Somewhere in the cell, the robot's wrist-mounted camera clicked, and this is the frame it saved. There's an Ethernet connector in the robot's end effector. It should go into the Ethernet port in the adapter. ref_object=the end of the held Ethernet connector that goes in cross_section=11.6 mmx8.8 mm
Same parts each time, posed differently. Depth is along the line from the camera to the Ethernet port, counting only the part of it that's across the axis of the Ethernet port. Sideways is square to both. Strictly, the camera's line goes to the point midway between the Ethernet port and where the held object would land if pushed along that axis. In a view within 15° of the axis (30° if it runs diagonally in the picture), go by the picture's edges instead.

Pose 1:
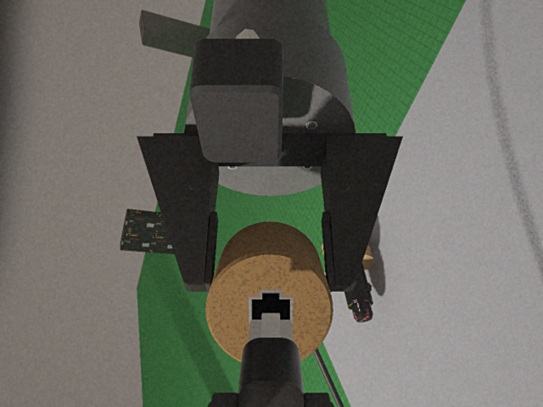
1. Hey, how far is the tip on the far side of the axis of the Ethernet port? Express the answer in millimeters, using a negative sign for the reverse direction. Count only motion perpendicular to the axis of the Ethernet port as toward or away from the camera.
0.0
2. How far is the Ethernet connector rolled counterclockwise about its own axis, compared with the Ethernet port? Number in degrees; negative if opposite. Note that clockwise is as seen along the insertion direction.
0
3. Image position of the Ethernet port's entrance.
(270, 309)
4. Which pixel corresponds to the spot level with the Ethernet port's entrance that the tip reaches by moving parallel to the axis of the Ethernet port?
(270, 309)

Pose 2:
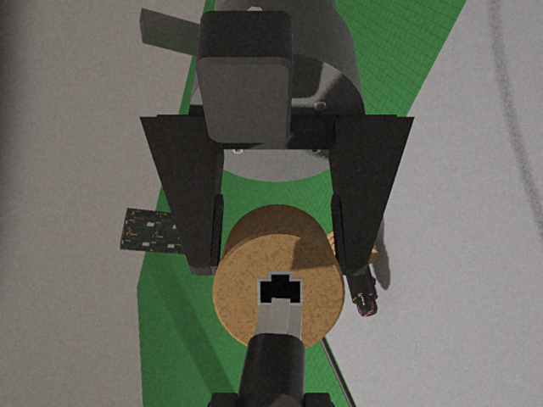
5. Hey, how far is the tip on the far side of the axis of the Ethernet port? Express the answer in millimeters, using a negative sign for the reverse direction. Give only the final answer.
+1.8
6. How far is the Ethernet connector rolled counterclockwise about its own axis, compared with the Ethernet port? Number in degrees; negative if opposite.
0
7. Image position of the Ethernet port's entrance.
(280, 292)
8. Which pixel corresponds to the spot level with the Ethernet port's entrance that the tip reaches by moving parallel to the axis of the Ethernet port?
(280, 297)

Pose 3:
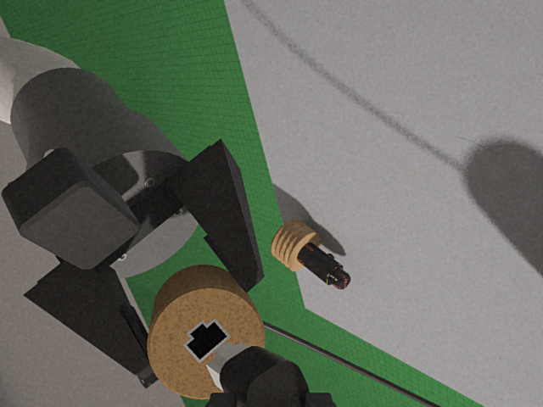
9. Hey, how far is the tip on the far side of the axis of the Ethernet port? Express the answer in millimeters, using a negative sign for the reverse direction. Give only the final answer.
-2.4
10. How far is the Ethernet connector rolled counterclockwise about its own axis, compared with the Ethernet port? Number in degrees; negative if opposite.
-15
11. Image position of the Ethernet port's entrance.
(207, 340)
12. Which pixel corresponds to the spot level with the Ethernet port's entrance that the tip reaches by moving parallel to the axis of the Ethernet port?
(219, 330)

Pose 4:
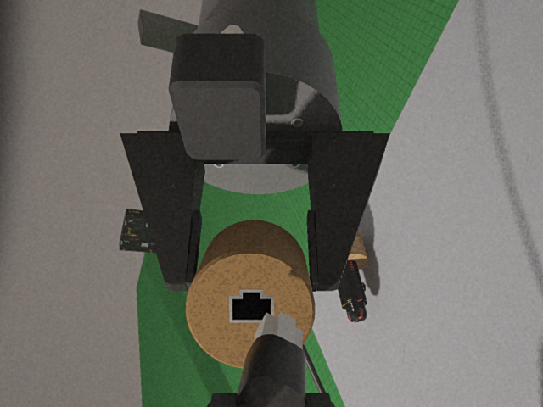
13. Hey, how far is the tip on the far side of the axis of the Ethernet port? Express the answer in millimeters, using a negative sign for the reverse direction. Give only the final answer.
+0.9
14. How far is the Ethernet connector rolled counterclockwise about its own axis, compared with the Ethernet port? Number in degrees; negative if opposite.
-27
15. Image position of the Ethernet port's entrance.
(251, 309)
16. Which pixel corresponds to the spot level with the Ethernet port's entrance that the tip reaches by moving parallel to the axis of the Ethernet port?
(278, 312)

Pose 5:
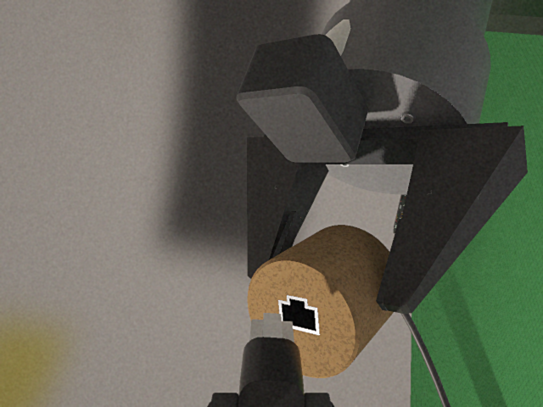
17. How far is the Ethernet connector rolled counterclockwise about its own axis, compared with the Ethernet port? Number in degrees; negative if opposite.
-9
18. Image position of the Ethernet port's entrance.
(298, 317)
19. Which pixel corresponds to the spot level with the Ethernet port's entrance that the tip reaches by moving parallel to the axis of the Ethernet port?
(294, 311)

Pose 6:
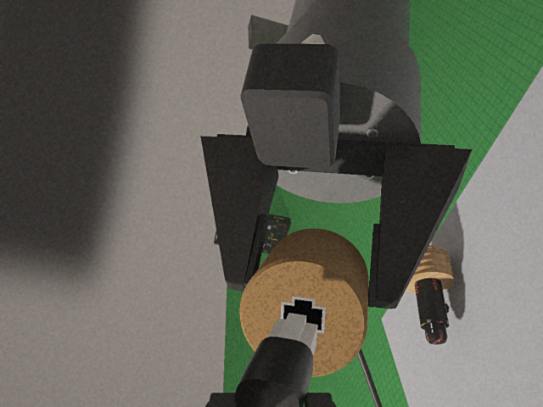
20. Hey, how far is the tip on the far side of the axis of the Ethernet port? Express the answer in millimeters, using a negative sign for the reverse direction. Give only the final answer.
-1.6
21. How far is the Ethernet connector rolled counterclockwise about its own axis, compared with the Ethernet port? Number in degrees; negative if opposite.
-1
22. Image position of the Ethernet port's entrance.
(302, 317)
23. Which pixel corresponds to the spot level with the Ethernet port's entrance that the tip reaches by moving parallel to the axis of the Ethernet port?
(303, 312)

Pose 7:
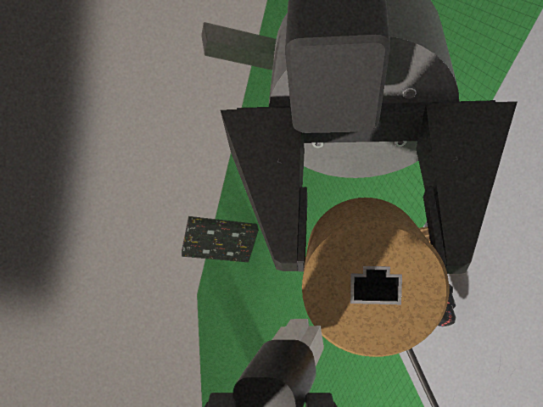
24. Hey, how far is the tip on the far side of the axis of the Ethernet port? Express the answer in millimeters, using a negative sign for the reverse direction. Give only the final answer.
+12.7
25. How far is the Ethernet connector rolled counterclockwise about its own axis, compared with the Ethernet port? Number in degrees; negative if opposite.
+9
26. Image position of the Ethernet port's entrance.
(376, 289)
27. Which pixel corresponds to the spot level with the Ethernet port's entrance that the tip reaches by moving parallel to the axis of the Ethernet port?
(302, 332)

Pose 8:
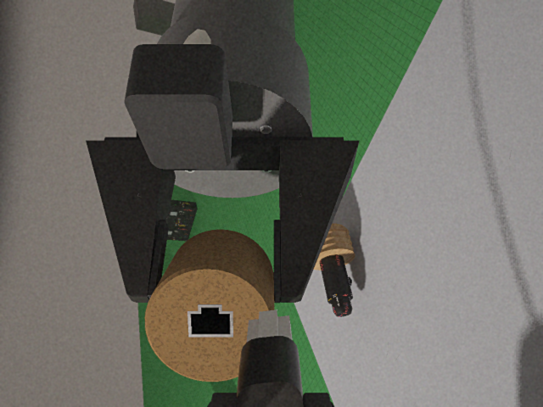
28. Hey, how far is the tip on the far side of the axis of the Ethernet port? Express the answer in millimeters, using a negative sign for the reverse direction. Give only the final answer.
-6.9
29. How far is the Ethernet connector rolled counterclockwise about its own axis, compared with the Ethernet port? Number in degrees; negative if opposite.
+7
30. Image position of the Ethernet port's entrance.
(210, 324)
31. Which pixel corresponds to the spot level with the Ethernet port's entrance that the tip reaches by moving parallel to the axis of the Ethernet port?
(270, 311)
